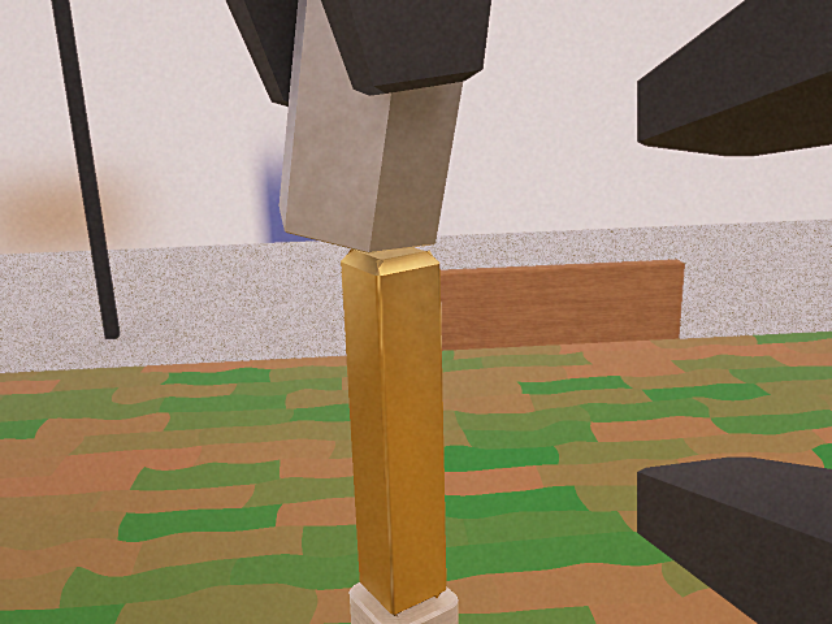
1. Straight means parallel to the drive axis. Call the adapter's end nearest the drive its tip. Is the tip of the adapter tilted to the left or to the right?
The tip is tilted to the left.

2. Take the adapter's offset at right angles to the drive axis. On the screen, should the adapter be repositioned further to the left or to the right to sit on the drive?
It should be repositioned further to the right.

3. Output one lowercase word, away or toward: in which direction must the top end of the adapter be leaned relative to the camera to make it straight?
away

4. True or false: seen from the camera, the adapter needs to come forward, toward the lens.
True

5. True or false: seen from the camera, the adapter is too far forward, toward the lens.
False

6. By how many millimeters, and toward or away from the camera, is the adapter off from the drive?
2.2 mm away from the camera.
